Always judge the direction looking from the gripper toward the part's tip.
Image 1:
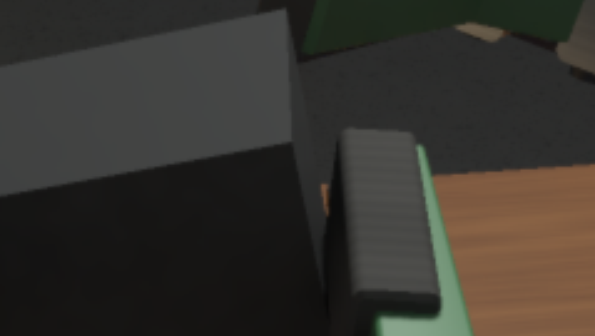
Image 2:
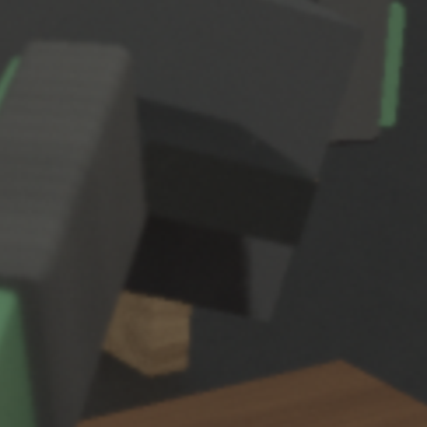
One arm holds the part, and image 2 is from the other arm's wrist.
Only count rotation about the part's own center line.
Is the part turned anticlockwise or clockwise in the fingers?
Anticlockwise
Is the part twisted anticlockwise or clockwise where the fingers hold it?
Anticlockwise
